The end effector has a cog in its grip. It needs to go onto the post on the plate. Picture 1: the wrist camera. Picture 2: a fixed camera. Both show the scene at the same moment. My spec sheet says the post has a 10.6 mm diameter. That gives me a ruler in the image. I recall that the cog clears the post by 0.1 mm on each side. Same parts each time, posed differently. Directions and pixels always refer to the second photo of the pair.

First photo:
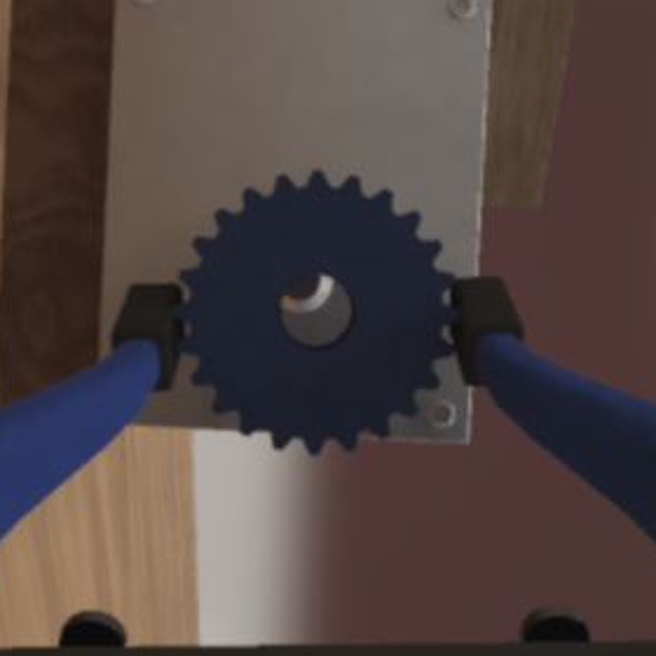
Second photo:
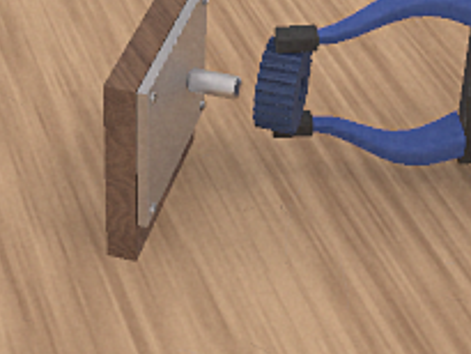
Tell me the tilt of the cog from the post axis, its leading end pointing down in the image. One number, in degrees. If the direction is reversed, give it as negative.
0.0

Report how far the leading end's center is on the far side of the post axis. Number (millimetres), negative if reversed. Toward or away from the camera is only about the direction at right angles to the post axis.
1.9

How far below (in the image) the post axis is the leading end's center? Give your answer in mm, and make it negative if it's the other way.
-5.0

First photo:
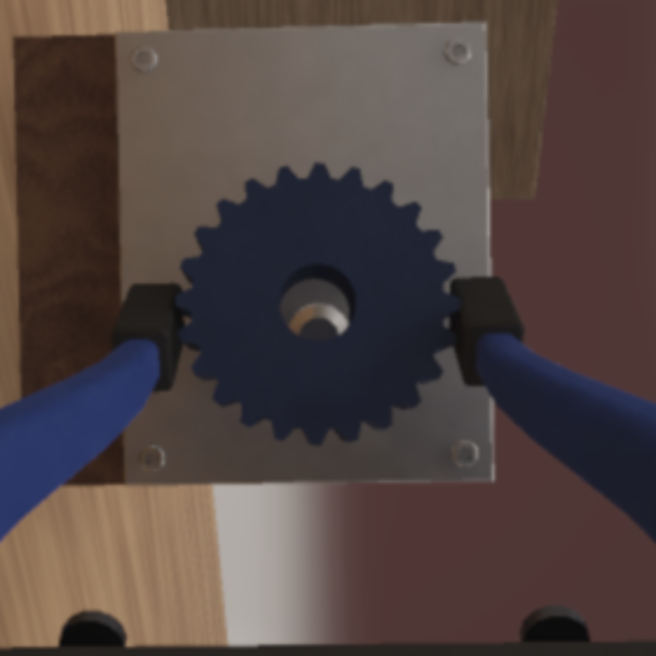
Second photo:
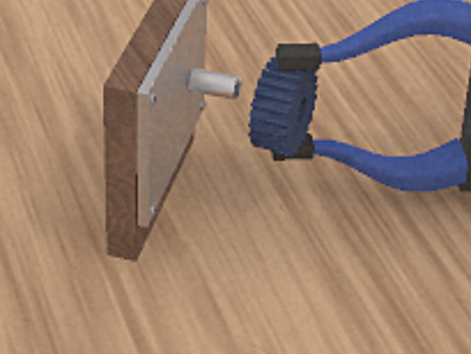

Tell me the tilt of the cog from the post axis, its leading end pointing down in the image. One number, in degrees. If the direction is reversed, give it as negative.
-2.9

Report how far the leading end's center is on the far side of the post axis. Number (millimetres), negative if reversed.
-2.9

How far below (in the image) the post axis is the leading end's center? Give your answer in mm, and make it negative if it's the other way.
3.2

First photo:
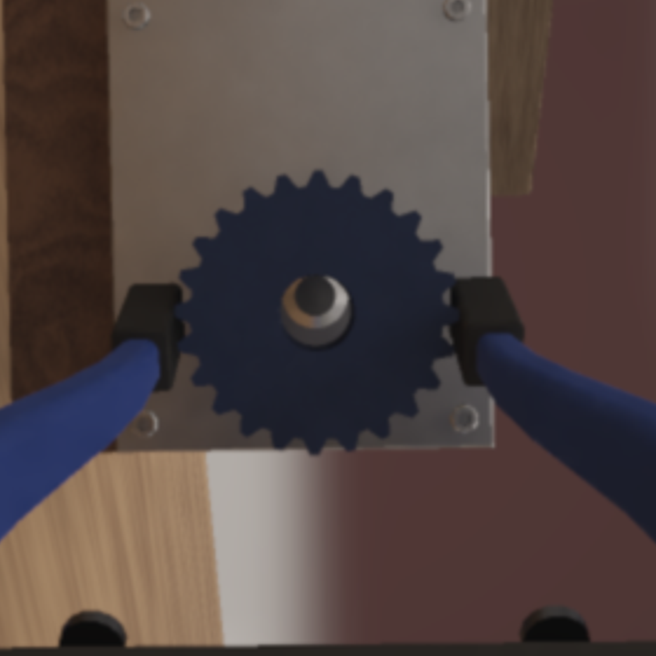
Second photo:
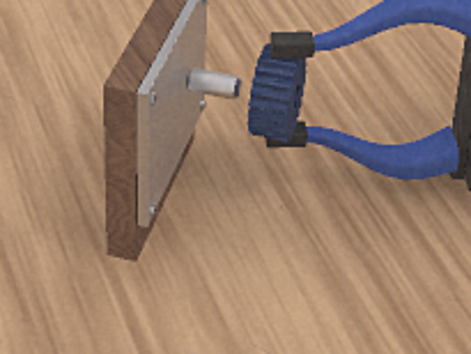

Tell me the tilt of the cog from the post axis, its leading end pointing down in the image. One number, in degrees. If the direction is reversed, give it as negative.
0.2

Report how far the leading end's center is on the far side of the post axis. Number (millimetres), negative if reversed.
1.7

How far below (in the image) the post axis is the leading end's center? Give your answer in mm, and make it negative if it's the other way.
-1.3
